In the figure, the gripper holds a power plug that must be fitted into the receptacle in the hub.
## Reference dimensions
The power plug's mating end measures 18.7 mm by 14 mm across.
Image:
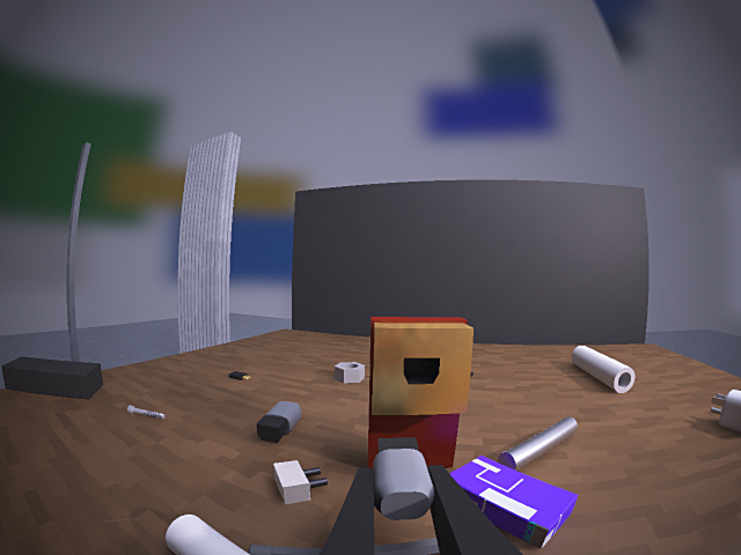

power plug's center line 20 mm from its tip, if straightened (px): (399, 471)
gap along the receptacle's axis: 1.69 cm
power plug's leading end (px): (396, 449)

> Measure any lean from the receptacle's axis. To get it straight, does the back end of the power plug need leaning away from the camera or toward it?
Away from the camera
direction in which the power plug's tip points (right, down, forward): [0.01, 0.08, 1.00]
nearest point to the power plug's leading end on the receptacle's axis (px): (427, 381)
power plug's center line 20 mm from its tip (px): (399, 468)

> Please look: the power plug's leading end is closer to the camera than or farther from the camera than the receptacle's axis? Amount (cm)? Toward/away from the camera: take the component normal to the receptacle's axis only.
3.23 cm farther

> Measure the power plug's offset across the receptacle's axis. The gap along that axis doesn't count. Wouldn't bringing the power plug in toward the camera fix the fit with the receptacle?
Yes
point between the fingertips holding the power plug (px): (399, 477)
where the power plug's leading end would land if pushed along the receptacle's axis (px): (394, 434)
